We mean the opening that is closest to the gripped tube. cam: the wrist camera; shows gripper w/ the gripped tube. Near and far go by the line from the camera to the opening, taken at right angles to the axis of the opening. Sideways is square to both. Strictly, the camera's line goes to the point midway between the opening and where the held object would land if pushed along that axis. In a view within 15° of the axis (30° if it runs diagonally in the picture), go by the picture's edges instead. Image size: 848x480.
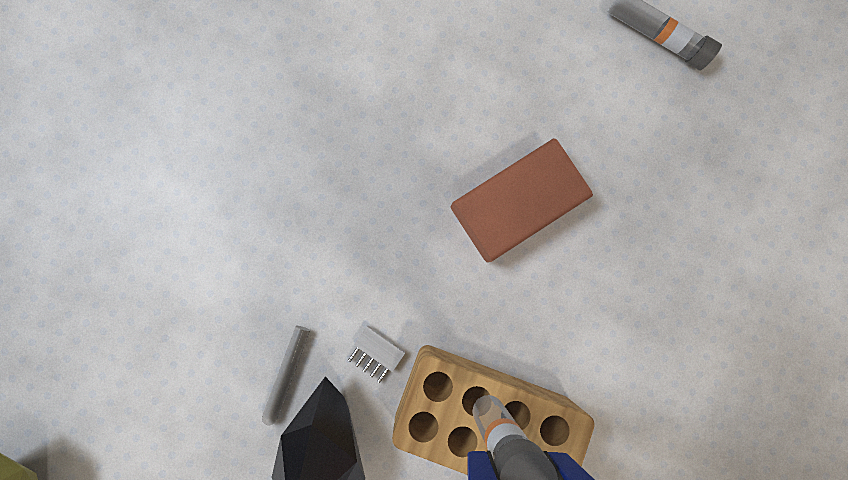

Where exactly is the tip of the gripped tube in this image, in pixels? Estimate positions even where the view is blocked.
(488, 411)

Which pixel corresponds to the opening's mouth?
(476, 401)

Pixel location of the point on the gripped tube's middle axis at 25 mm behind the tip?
(499, 431)

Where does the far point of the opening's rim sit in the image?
(483, 414)

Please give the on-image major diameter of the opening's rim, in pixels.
31 px

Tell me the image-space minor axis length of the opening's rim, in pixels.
29 px

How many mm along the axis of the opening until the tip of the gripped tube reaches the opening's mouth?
26 mm

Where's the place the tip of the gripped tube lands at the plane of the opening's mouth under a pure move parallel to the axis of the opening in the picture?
(479, 394)

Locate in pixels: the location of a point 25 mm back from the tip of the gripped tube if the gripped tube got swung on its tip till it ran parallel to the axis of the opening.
(499, 432)

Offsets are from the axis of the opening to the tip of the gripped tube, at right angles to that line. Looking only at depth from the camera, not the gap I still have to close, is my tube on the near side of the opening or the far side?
It's on the near side.

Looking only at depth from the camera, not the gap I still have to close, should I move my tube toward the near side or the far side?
Toward the far side.

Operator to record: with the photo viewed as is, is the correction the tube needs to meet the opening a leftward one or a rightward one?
Leftward

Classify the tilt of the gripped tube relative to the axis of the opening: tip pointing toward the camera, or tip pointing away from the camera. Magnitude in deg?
away, 1°

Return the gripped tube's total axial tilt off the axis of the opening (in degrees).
1°
